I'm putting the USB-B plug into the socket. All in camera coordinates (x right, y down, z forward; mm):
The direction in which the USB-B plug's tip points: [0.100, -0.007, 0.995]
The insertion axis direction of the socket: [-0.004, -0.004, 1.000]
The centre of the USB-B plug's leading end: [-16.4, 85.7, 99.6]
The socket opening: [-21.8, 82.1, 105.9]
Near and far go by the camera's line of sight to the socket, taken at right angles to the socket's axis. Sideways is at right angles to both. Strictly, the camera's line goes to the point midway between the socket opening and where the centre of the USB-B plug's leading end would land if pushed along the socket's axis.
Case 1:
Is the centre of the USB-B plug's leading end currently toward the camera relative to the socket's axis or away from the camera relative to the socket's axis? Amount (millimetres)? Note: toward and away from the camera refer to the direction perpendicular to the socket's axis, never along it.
away, 2.3 mm
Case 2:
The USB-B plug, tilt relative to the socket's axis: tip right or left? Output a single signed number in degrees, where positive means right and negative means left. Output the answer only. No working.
6
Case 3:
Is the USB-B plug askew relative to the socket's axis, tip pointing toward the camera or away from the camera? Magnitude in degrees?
toward, 1°
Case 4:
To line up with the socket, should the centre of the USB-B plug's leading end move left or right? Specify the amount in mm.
left, 6.0 mm
